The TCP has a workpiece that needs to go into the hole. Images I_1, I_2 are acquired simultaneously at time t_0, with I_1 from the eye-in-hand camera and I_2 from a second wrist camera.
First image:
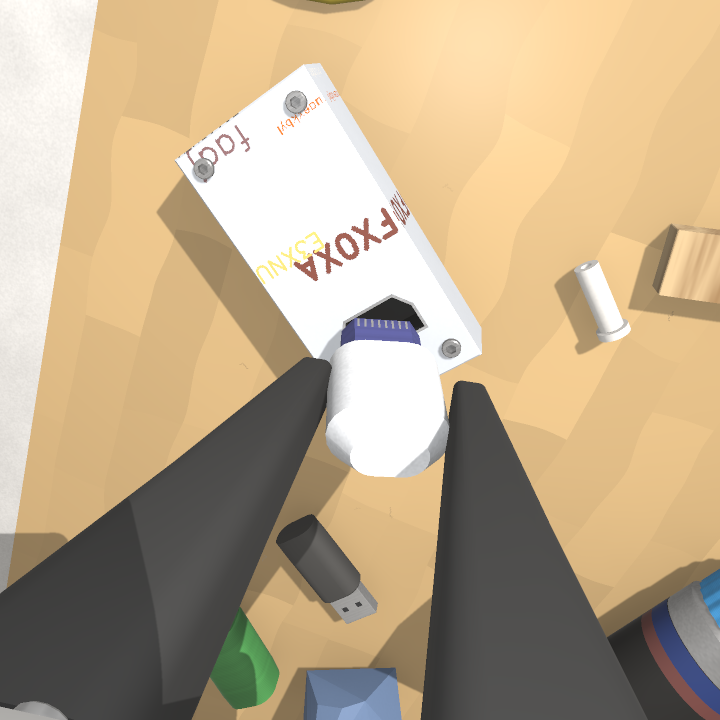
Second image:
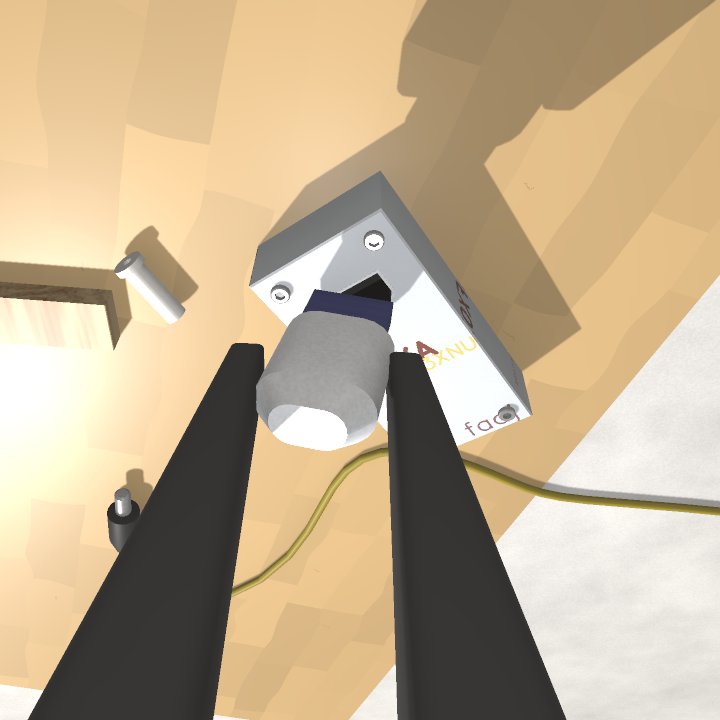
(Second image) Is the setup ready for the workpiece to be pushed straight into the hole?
Not yet. Swing the workpiece's tail end 10° to the right and 8° further from the camera, pivoting on its tip. Twist it 38° anticlockwise, as seen from its tail end. Shift the workpiece 0.6 mm to the right and 0.8 mm further from the camera. Then guide it straight in.
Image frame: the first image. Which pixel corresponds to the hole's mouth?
[379, 327]
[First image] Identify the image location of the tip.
[380, 336]
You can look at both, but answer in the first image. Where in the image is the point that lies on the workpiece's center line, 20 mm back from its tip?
[384, 383]
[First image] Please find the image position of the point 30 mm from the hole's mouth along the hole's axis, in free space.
[362, 379]
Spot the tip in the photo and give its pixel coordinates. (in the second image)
[352, 312]
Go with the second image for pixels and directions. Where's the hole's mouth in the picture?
[355, 306]
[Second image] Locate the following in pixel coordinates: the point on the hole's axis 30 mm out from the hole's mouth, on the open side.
[352, 391]
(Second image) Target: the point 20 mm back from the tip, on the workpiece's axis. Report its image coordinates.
[334, 357]
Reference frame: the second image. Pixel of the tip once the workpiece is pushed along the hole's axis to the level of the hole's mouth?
[352, 303]
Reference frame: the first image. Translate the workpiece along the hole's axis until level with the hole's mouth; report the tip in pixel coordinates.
[382, 330]
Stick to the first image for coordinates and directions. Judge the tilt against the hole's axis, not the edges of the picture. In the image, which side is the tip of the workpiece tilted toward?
Left
